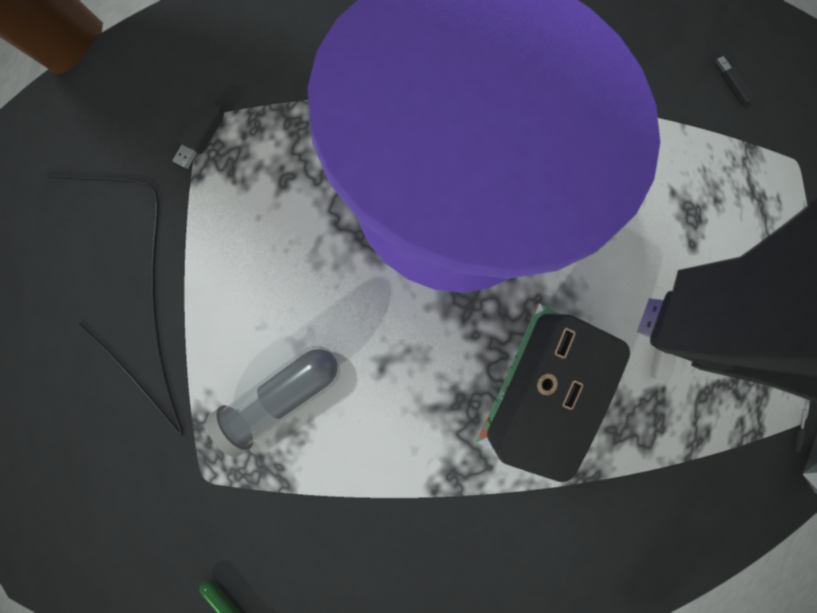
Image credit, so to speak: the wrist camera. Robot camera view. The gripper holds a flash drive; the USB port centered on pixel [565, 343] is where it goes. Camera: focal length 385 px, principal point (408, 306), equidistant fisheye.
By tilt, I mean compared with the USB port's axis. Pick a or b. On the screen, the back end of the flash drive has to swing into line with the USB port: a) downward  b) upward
b
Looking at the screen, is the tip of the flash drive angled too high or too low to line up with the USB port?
Too high
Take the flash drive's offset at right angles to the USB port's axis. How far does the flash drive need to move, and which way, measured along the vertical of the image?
14 mm toward the bottom
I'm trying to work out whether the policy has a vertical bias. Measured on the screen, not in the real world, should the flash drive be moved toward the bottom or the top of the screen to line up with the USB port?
Bottom
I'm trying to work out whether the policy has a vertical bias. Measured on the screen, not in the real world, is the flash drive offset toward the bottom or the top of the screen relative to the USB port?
Top
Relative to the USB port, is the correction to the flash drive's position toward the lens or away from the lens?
Toward the lens
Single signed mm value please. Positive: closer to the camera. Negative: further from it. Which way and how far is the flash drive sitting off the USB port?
-3
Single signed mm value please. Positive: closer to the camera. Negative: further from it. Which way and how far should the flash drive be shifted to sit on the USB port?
3
